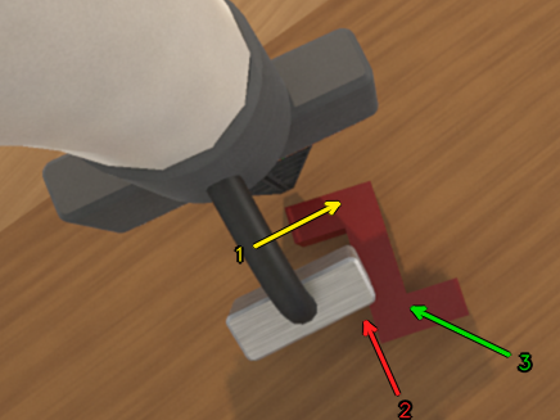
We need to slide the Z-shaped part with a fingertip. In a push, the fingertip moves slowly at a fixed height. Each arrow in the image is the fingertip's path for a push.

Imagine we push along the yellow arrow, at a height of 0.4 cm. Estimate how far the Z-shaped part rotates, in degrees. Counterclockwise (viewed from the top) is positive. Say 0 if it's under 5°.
-27
